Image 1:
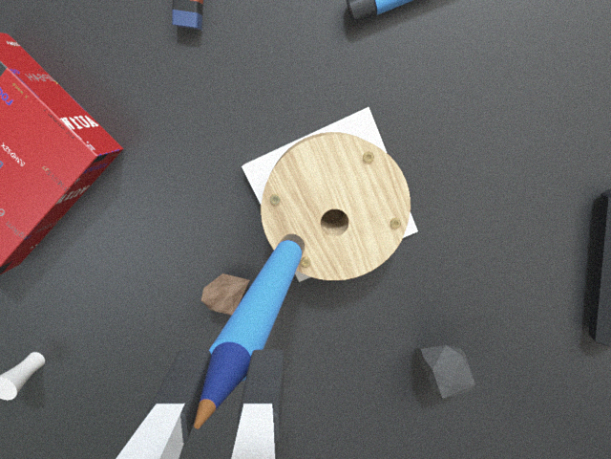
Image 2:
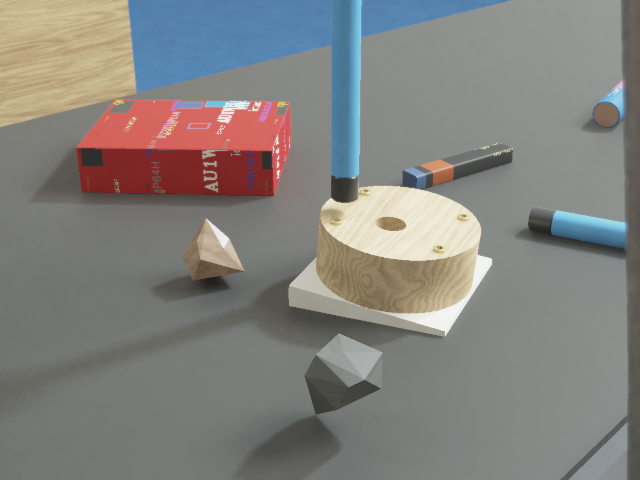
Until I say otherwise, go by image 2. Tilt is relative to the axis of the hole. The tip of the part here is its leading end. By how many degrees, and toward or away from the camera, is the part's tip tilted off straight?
6 degrees, toward the camera.
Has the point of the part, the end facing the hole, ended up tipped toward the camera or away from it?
Toward the camera
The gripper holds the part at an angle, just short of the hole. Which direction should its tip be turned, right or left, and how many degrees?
Left, 5 degrees
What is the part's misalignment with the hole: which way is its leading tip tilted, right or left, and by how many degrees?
Right, 5 degrees
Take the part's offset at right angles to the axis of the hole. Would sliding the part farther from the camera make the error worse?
Yes
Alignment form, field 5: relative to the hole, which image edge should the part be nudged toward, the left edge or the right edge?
Right edge
